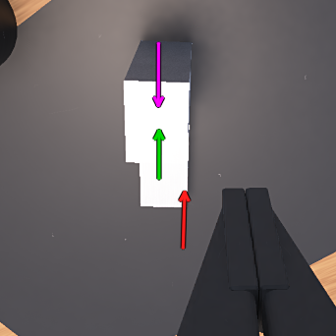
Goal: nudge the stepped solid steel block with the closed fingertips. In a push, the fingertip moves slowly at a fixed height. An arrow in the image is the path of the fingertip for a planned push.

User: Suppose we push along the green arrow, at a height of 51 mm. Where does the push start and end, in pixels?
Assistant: From [159, 178] to [159, 130]

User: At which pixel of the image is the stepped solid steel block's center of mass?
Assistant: [162, 113]

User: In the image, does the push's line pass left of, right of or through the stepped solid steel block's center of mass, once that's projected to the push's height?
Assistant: Through it

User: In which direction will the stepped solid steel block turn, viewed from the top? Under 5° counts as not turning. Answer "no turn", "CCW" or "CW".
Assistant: no turn
